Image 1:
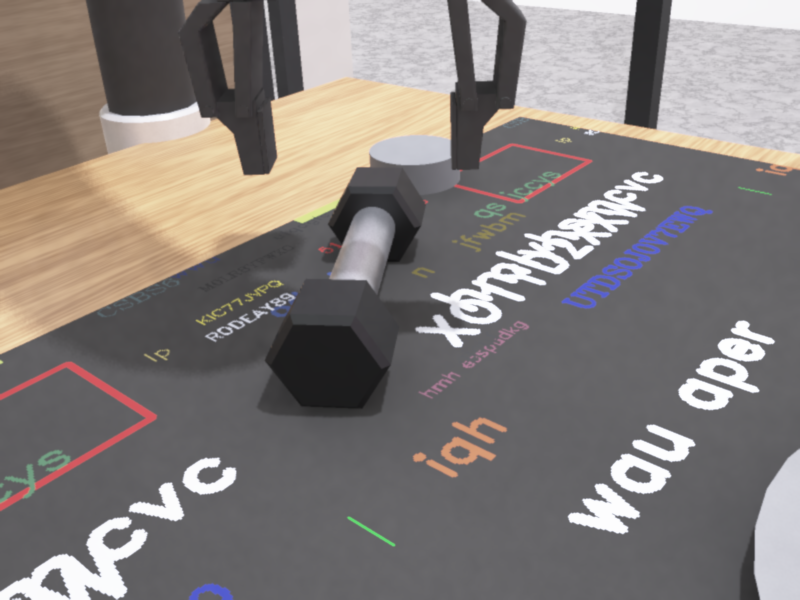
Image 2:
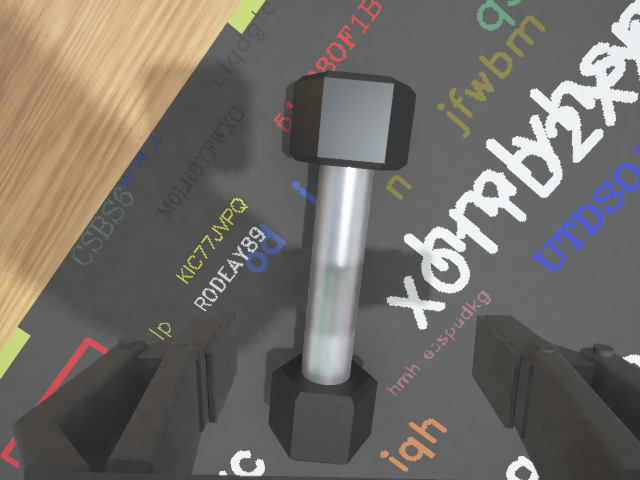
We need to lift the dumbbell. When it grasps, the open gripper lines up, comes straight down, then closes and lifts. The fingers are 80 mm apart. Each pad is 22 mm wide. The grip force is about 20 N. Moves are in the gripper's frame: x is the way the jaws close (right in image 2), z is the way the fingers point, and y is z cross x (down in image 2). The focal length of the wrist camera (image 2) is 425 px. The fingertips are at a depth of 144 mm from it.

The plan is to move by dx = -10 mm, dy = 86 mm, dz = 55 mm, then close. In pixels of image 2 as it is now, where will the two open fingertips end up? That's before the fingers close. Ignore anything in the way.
(244, 449) and (402, 452)

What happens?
It slips out of the fingers as they lift.

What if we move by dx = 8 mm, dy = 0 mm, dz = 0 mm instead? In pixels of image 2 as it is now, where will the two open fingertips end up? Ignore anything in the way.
(260, 342) and (497, 345)

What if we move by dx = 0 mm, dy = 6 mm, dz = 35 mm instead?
(254, 318) and (444, 321)

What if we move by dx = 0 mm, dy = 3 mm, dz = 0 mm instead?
(237, 350) and (473, 354)

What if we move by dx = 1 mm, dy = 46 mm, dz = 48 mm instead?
(263, 387) and (433, 390)

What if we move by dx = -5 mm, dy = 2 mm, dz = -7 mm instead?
(216, 357) and (463, 361)

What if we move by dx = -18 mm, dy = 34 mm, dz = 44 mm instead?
(219, 367) and (394, 370)
